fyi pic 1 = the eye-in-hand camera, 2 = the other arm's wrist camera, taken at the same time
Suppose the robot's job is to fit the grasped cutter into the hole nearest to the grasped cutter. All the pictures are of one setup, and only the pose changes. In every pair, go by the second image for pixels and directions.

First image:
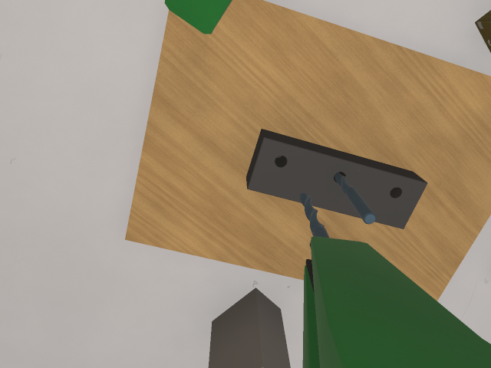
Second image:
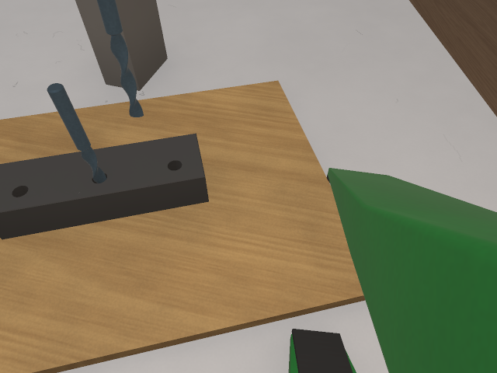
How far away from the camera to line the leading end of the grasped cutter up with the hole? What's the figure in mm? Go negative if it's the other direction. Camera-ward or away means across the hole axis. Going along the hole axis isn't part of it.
-6.0
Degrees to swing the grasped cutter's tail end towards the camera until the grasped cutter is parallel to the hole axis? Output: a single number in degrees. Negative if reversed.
-1.0
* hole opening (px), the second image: (174,165)

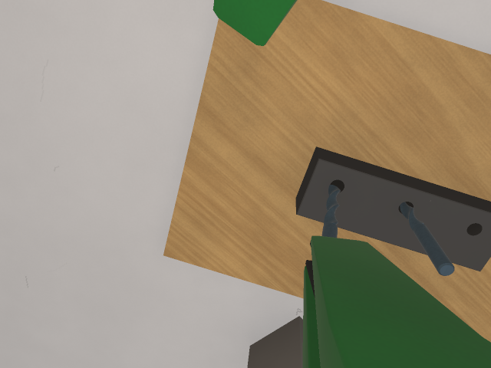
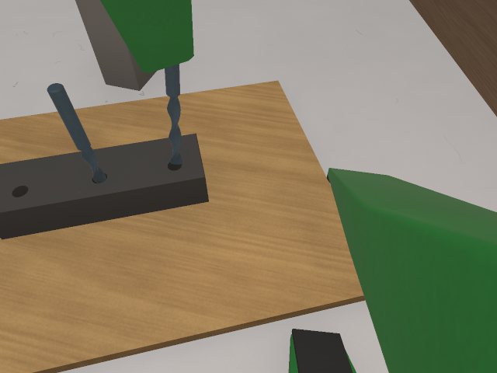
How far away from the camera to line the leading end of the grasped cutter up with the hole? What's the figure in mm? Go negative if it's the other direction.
-0.9
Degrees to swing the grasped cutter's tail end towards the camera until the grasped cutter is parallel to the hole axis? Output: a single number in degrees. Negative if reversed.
4.7
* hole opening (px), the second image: (174,165)

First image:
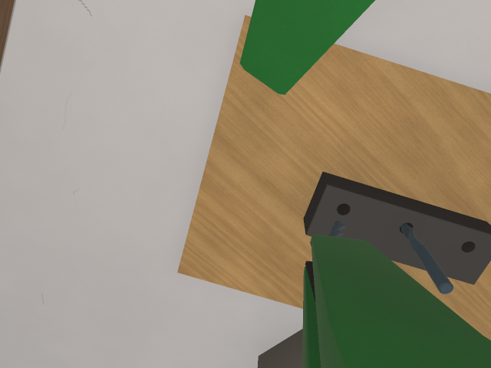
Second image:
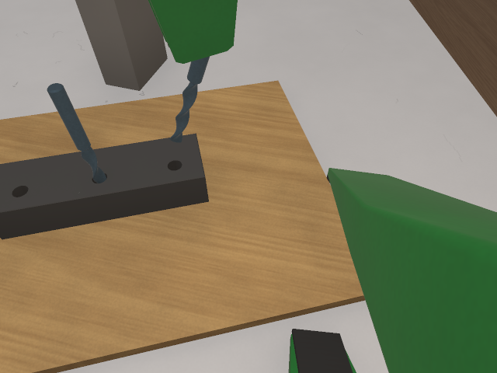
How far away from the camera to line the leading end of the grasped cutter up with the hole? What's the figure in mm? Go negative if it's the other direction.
-2.4
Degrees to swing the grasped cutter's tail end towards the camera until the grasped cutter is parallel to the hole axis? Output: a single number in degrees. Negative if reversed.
-11.7
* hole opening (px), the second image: (174,165)

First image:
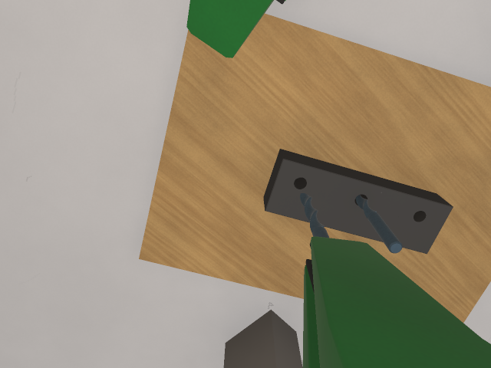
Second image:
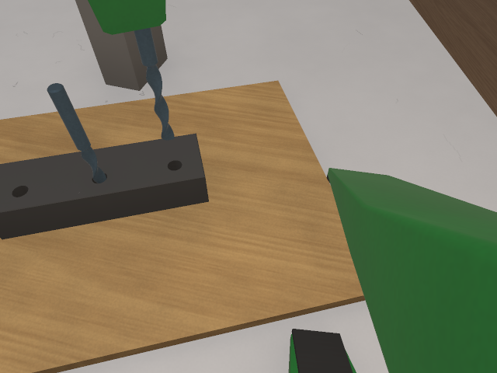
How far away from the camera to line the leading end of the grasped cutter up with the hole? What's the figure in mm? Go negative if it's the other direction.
0.0
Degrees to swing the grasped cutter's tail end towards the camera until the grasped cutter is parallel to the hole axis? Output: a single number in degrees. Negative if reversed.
0.0
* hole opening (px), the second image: (174,165)

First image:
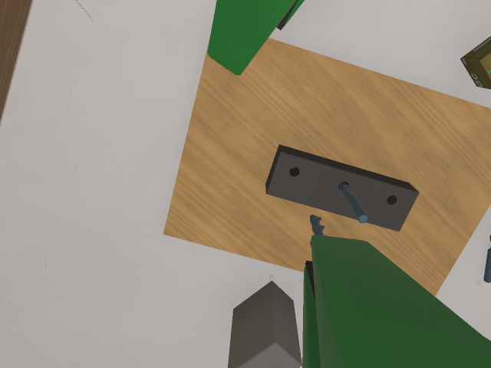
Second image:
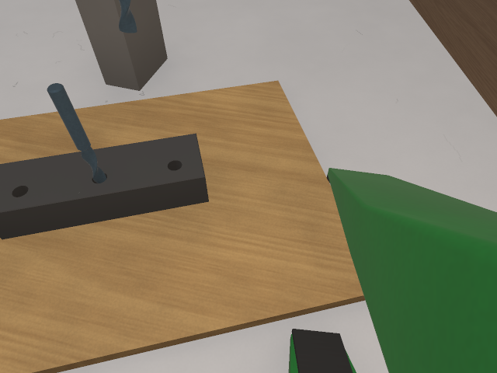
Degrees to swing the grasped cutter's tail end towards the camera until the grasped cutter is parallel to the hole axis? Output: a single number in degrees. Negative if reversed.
-10.3
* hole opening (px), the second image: (174,165)
